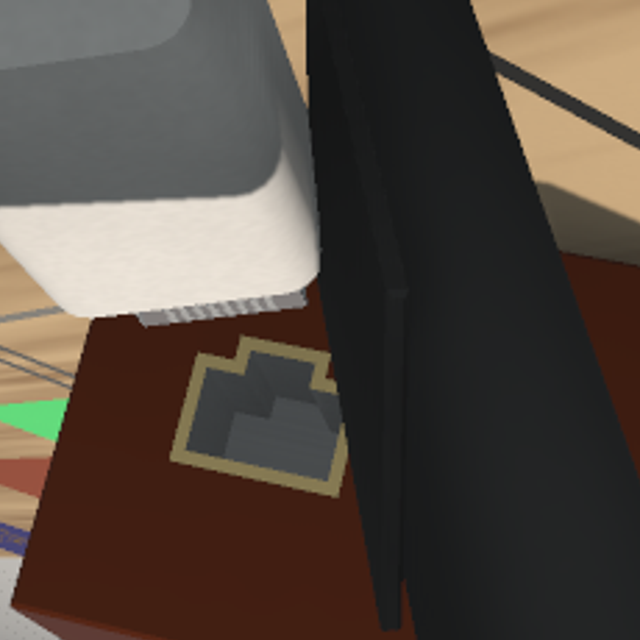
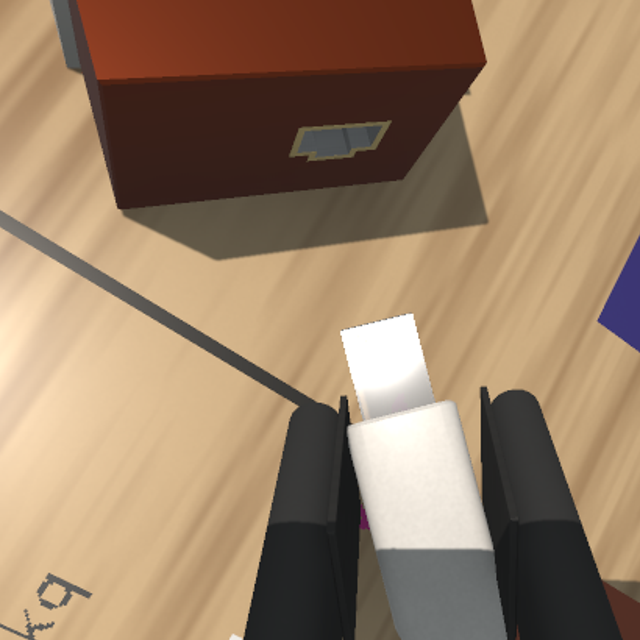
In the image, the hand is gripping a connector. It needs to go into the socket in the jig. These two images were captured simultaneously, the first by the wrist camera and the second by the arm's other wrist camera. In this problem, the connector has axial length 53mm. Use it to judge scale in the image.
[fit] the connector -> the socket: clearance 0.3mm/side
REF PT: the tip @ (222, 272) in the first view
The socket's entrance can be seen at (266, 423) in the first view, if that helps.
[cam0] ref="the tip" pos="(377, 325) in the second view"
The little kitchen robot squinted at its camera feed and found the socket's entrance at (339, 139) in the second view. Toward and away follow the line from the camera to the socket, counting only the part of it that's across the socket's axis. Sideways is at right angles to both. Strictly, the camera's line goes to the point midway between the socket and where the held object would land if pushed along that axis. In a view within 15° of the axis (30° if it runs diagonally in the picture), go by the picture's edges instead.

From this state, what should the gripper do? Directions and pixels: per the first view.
Twist the connector 19° clockwise, as seen from its rear end. Move the connector 2.7 mm to the left and 2.7 mm nearer to the camera. Then push it straight in.
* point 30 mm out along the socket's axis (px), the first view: (203, 316)
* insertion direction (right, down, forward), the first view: [0.16, 0.39, 0.91]
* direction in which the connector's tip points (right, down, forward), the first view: [0.16, 0.35, 0.92]
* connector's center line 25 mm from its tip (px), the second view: (416, 475)
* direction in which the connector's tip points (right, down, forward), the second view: [-0.25, -0.97, 0.02]
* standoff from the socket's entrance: 28.7 mm
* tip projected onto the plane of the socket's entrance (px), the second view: (333, 150)
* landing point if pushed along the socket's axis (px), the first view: (279, 380)

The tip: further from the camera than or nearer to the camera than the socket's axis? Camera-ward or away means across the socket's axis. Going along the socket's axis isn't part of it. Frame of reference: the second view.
further

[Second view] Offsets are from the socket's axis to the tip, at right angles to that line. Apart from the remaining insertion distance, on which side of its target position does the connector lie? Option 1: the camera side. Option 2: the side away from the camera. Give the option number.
2
